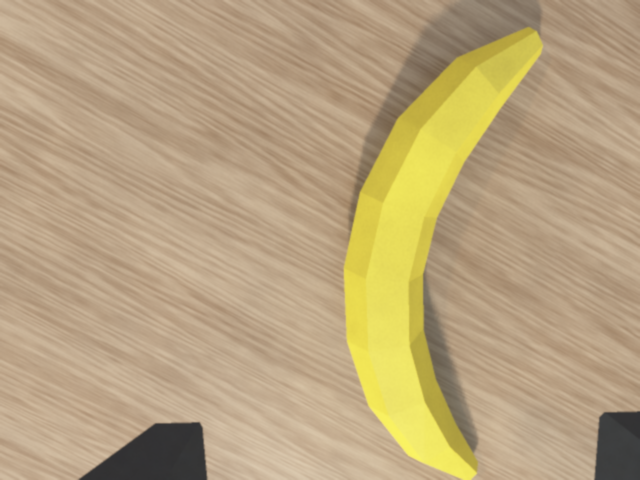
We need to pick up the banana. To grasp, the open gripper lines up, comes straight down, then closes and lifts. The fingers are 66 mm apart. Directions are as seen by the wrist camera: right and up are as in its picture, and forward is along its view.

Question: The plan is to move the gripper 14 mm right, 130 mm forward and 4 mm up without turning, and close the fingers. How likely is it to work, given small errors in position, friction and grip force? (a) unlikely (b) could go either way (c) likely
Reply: b
